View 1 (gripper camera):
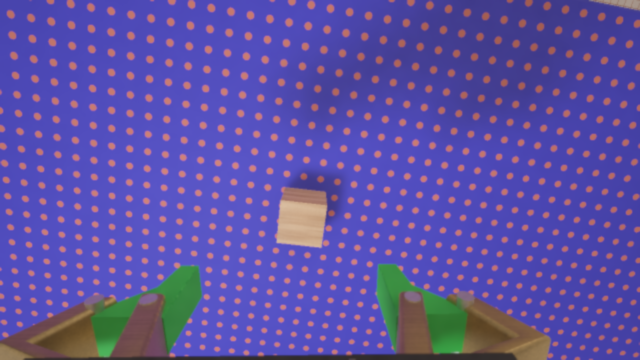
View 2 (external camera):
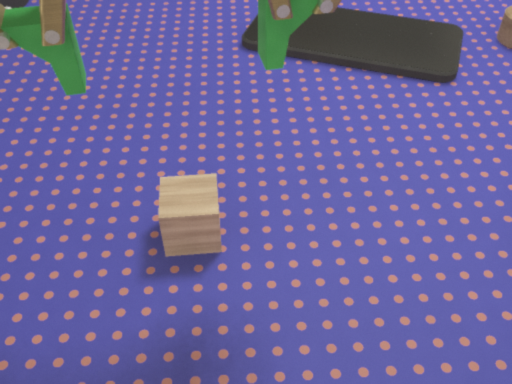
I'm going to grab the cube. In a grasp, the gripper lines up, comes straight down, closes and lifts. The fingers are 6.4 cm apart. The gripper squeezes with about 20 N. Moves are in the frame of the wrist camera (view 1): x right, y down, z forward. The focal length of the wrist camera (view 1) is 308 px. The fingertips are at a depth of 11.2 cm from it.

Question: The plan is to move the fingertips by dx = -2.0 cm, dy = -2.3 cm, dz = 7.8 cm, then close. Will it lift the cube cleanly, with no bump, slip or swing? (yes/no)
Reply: no

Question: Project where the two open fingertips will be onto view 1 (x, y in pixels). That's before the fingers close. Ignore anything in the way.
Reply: [216, 202] and [320, 202]

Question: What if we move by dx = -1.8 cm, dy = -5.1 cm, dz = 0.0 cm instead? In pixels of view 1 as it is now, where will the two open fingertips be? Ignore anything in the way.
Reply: [150, 139] and [327, 138]

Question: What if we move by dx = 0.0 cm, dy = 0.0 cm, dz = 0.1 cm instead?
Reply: [201, 280] and [376, 279]
